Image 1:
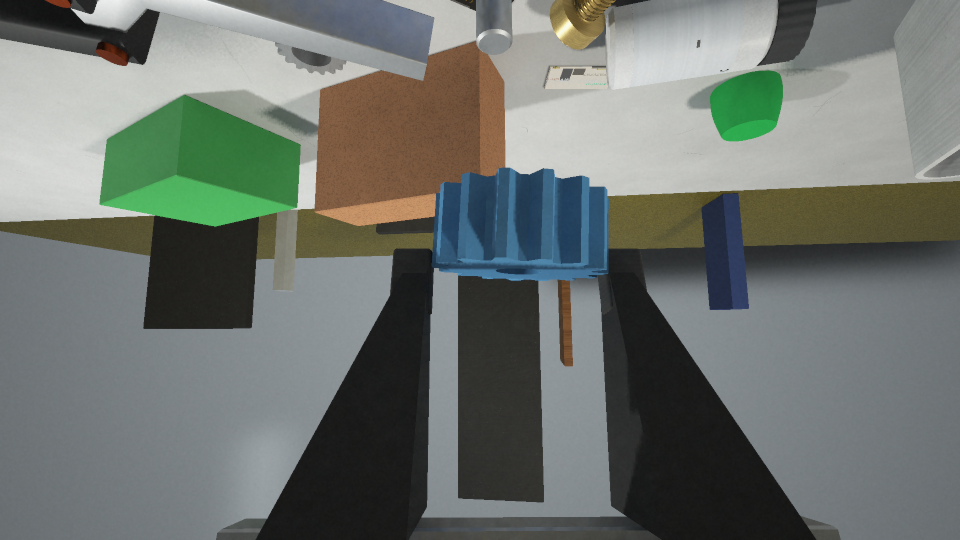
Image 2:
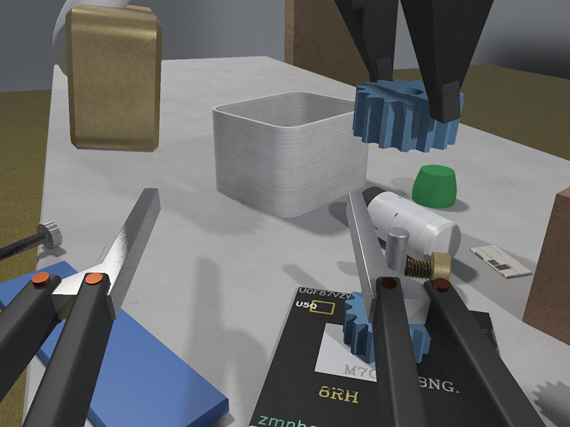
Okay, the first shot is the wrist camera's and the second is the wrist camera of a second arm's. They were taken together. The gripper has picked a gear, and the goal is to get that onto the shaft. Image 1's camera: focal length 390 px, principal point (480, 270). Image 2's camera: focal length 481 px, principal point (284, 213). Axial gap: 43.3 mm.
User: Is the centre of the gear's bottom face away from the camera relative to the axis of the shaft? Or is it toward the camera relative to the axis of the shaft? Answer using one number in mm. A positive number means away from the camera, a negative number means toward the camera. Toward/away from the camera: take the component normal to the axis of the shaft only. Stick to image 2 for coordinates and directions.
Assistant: 5.4
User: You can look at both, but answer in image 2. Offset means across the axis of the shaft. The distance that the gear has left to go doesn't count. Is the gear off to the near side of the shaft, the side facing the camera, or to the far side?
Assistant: far
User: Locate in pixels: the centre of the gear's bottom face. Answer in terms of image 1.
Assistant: (520, 200)
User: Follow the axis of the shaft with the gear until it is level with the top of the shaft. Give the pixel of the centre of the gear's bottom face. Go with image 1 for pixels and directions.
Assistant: (517, 44)
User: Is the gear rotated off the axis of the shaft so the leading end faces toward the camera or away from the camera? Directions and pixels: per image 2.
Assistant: away
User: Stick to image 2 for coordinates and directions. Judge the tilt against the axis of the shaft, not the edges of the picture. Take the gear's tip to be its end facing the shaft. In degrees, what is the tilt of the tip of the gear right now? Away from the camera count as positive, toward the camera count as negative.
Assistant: +2.8°
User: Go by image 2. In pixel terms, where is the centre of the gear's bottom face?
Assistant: (402, 134)
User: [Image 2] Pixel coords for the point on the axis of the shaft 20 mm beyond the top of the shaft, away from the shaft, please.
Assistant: (403, 190)
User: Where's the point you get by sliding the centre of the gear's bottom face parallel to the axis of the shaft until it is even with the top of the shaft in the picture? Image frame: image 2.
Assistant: (392, 225)
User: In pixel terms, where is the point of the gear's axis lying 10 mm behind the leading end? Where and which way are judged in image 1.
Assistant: (519, 238)
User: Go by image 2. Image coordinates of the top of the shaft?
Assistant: (398, 231)
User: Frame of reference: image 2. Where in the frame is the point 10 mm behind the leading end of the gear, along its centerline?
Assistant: (406, 111)
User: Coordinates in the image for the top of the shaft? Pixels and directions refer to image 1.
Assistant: (494, 44)
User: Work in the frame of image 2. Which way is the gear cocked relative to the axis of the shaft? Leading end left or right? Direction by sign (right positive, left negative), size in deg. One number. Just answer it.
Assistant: -1.5
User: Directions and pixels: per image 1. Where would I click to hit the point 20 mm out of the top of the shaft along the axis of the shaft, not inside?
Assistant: (495, 114)
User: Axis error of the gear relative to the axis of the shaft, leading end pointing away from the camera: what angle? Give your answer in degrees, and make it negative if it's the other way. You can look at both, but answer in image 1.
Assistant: 0.4
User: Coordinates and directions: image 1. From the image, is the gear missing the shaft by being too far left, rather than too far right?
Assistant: No
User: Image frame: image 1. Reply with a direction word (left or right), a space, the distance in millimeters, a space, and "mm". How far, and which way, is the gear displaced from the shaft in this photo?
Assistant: right 6.2 mm
